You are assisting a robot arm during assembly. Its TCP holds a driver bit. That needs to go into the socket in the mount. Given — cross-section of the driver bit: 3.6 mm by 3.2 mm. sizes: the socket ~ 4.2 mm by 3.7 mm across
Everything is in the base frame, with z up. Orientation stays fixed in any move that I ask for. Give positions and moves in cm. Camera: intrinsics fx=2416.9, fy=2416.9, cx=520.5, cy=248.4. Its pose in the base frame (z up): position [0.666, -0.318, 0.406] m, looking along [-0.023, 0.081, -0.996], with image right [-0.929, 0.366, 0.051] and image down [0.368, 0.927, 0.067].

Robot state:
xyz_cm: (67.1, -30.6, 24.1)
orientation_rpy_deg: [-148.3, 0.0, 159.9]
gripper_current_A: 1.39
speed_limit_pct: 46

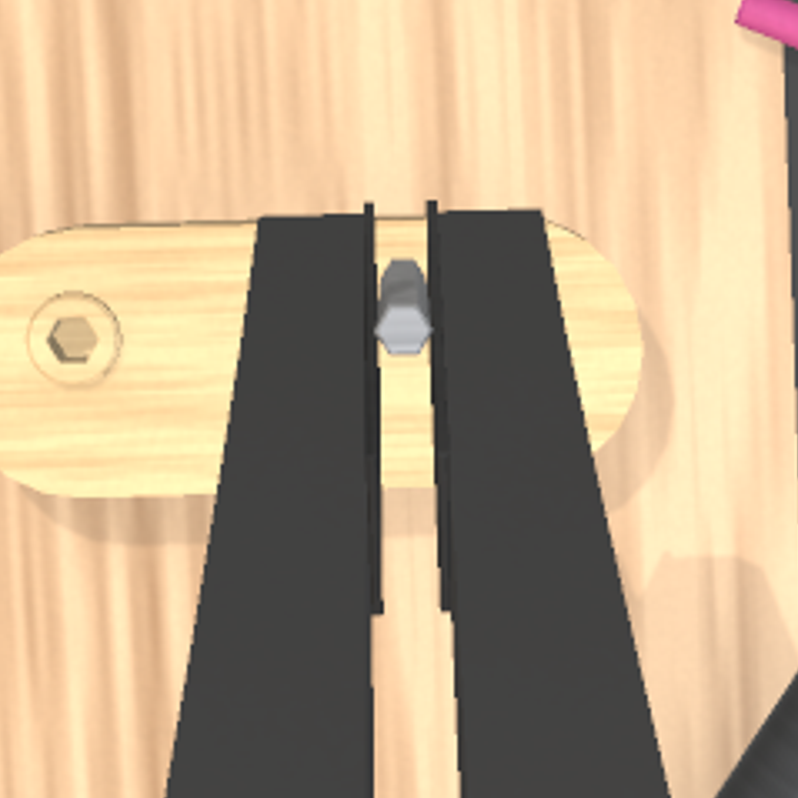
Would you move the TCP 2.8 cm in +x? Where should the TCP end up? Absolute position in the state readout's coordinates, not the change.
(69.9, -30.6, 24.1)

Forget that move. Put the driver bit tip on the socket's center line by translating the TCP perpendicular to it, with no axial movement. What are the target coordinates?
(69.8, -31.1, 24.1)

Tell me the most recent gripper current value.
1.39 A
